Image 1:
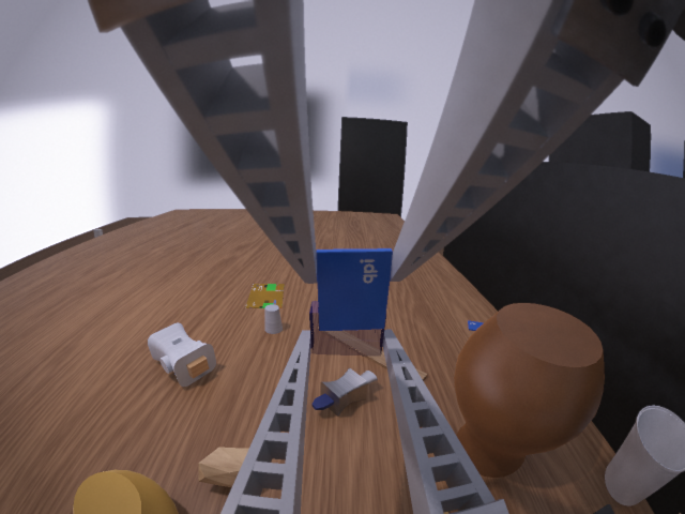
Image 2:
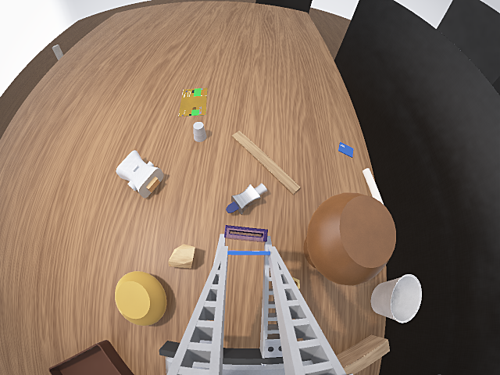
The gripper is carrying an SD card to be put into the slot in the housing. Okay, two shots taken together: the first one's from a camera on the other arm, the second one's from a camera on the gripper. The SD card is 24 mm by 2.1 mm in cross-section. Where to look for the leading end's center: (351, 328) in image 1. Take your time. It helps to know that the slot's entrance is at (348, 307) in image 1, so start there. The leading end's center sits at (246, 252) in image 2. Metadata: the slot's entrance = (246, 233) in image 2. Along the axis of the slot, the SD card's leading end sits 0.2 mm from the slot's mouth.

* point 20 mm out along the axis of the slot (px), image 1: (349, 264)
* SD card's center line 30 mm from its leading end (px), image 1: (354, 255)
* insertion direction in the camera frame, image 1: [-0.01, 0.90, 0.44]
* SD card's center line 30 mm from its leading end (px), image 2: (248, 253)
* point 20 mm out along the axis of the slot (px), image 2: (247, 231)
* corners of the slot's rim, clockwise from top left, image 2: (229, 229), (263, 233), (262, 236), (228, 233)
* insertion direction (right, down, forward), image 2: [-0.06, 0.29, 0.96]
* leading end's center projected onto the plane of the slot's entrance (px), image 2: (246, 252)
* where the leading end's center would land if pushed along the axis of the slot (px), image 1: (351, 329)
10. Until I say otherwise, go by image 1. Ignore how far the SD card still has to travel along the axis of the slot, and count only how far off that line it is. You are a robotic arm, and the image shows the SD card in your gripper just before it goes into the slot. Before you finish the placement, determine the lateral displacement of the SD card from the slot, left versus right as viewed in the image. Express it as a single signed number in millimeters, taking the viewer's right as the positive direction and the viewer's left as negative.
+1.8 mm
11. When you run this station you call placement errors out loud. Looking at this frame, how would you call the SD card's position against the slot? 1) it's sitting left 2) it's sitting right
2
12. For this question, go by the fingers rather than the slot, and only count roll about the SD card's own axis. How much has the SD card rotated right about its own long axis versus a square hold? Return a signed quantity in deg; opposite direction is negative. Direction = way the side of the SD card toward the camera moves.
0
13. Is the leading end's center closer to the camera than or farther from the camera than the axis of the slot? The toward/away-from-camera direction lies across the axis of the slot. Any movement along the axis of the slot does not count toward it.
closer
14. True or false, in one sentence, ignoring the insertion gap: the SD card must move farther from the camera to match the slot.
True, it must move farther from the camera.
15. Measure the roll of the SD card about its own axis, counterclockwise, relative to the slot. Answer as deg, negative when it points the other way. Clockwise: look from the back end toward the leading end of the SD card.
5
